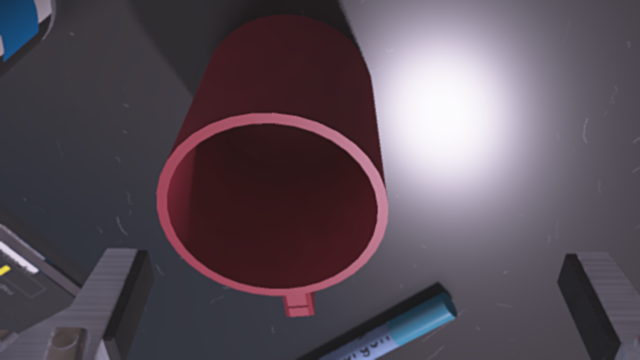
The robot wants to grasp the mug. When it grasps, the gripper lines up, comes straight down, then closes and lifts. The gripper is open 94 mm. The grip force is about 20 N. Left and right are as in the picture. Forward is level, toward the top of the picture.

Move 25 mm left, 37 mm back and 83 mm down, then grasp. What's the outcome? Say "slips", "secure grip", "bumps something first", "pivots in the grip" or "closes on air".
secure grip

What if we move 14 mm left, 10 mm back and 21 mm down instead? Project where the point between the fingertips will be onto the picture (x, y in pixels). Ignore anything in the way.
(300, 235)

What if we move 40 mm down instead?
(350, 167)

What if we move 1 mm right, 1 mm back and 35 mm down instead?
(353, 180)
